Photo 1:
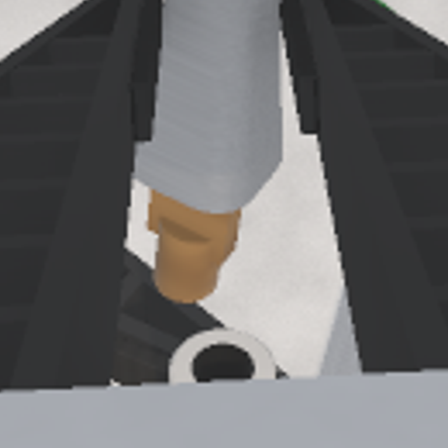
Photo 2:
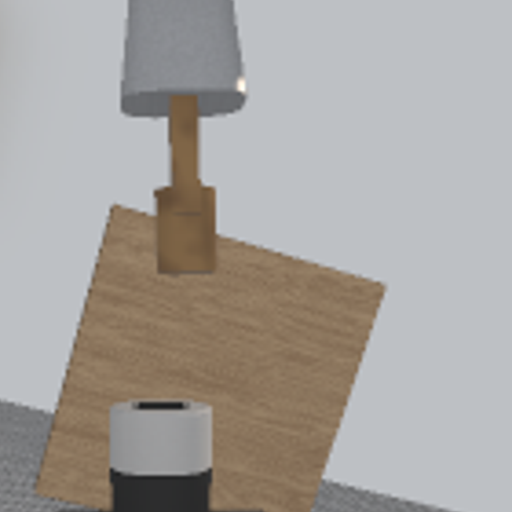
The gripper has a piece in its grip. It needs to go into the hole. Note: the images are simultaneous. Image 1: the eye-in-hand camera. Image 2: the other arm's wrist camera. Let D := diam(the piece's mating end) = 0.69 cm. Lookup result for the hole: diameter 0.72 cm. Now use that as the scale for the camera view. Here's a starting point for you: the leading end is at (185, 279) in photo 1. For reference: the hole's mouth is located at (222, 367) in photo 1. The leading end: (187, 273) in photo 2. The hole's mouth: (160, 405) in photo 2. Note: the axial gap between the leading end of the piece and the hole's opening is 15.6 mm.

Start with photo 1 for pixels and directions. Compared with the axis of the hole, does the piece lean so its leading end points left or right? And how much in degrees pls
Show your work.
Leading end at (185, 279)
30 mm back along its center line: (214, 67)
If it were straight, that would be at (186, 62)
The difference has a component of 28.1 px right
At about 10.61 px/mm, that's 28.1 / 10.61 = 2.6 mm
Its tail end leans asin(2.6 / 30) = 5° that way, so its leading end points left
So: 5 degrees left
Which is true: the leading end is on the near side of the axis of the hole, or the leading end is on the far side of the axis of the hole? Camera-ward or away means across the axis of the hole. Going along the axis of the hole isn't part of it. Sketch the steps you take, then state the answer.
Photo 1: leading end at (185, 279), hole at (222, 367)
Photo 2: leading end at (187, 273), hole at (160, 405)
Let g be the gap along the axis, d the offset away from photo 1's camera, and s the offset to the right in photo 1
s ≈ -4.2 mm
In photo 1 it looks 9.2 mm out along the axis: 0.64 g + 0.77 d + 0.01 s = 9.2
In photo 2 it looks 15.0 mm out along the axis: 0.99 g - 0.07 d + 0.12 s = 15.0
Solving: g = 15.6 mm, d = -1.0 mm
So: Near side
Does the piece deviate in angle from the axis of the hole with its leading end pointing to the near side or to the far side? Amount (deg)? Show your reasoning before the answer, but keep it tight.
Leading end at (185, 279)
30 mm back along its center line: (214, 67)
If it were straight, that would be at (186, 62)
The difference has a component of 3.6 px to the near side
At about 6.84 px/mm, that's 3.6 / 6.84 = 0.5 mm
Its tail end leans asin(0.5 / 30) = 1° that way, so its leading end points to the far side
So: 1 degree to the far side
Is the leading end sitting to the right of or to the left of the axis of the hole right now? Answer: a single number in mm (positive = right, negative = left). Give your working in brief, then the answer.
Leading end at (185, 279), hole at (222, 367)
Gap along the axis ≈ 15.6 mm
Pushed straight in, it lands at (185, 374)
Its miss has a component of 37.7 px left
Scale that way ≈ 8.94 px/mm
Offset = 37.7 / 8.94 = 4.2 mm
So: -4.2
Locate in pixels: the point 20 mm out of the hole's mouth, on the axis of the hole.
(226, 243)
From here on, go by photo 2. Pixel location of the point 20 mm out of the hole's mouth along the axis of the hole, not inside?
(160, 233)
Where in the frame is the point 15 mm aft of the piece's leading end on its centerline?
(183, 136)
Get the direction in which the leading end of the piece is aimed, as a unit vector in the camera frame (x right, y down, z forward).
[0.03, 0.99, 0.12]
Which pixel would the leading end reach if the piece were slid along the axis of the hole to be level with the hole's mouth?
(186, 409)
